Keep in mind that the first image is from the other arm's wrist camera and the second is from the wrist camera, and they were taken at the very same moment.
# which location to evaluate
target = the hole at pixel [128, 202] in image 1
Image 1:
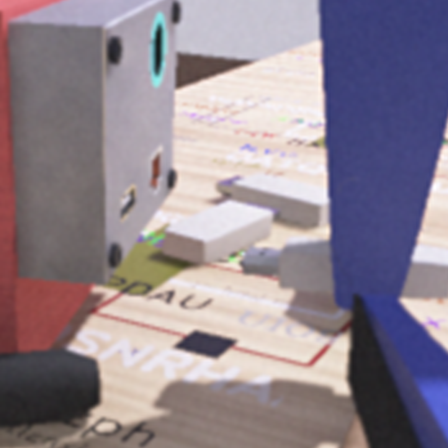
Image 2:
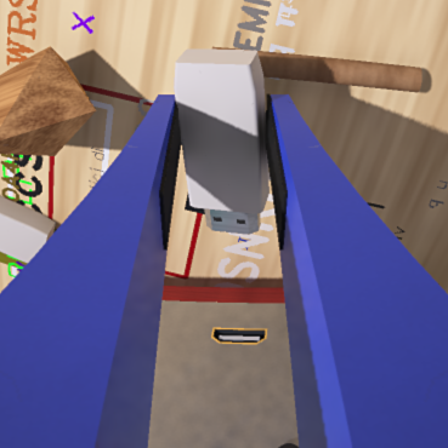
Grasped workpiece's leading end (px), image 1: [246, 259]
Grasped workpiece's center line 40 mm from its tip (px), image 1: [416, 271]
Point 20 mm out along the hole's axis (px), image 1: [210, 209]
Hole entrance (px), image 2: [238, 336]
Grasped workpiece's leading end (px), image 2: [232, 227]
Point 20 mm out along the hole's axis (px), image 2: [232, 284]
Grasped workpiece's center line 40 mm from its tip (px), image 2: [219, 88]
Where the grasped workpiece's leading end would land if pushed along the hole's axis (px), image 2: [241, 305]
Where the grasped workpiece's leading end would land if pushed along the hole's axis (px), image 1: [128, 248]
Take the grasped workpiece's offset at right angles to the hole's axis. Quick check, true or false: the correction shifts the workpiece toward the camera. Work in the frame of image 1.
True
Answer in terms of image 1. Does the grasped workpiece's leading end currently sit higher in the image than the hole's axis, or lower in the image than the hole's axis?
Lower
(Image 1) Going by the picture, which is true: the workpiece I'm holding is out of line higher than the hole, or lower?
lower
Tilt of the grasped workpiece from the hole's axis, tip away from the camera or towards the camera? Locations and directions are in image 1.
Away
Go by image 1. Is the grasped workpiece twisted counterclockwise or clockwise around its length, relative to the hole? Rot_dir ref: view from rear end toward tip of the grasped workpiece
Clockwise
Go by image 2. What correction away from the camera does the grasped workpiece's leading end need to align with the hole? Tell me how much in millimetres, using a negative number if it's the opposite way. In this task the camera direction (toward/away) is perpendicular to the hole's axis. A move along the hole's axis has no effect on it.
-11.8
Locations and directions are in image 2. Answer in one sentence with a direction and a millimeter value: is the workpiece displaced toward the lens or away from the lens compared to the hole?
It is displaced 11.8 mm away from the lens.
